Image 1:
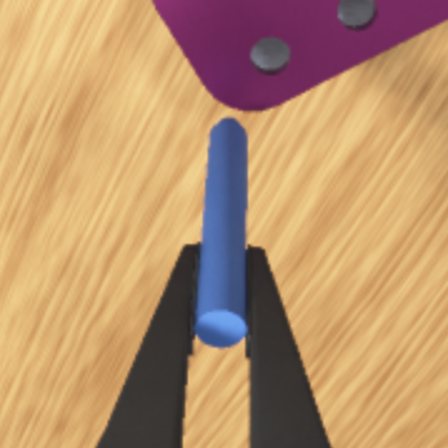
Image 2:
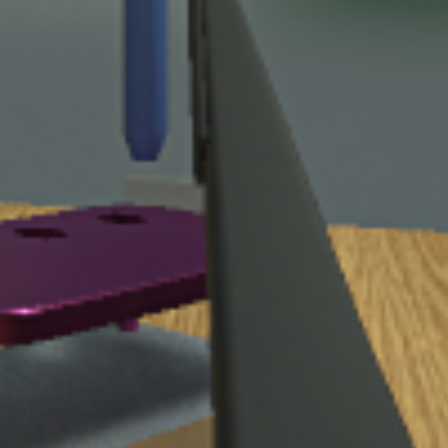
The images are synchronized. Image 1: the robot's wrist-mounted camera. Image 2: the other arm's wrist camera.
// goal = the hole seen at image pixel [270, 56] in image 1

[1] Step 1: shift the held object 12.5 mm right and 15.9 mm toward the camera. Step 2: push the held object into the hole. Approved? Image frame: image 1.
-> Not yet. Tilt the held object's rear end 9 deg toward the camera, pivoting on its tip. Then make that move, and push it straight in.
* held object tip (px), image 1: (228, 125)
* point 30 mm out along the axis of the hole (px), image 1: (276, 90)
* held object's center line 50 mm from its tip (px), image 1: (224, 238)
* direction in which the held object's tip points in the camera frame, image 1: [0.02, -0.65, 0.76]
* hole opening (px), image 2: (122, 218)
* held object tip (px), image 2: (144, 160)
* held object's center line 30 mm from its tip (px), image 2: (145, 30)
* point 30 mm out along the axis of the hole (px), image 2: (129, 82)
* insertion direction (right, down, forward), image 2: [-0.05, 1.00, 0.06]
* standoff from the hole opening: 10.1 mm
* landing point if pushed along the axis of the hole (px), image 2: (142, 203)
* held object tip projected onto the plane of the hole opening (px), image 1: (229, 112)
